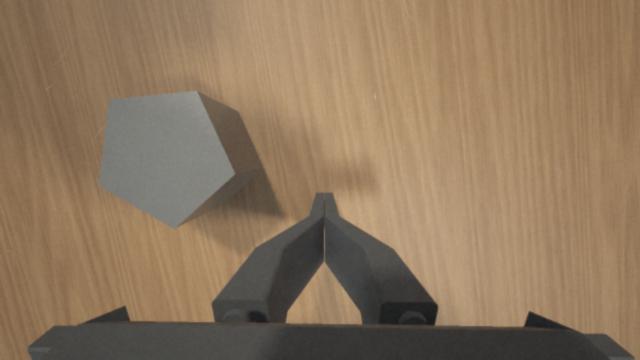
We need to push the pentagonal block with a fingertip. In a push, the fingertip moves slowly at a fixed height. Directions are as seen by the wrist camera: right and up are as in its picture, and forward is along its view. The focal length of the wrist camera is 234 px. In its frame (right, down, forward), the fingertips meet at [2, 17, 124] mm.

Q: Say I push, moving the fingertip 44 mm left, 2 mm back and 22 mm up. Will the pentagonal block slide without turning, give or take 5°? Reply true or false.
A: true

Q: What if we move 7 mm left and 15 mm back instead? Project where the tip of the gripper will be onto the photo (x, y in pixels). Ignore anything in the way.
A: [310, 217]

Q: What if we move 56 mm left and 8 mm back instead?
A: [212, 214]

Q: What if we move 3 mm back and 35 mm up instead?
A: [324, 145]
